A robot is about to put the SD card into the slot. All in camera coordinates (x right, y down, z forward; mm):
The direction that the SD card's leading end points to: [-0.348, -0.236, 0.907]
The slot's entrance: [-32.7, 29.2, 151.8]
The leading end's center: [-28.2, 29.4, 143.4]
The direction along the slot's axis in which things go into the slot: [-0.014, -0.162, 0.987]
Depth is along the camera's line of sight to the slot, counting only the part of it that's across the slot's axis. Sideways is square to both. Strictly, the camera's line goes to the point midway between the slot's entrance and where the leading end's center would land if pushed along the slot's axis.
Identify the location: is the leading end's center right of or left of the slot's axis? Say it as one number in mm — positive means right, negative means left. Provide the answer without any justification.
+3.4

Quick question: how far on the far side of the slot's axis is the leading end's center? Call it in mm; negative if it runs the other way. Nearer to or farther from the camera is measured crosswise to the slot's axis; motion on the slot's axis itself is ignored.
-3.1

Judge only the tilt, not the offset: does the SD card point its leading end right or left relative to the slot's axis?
Left
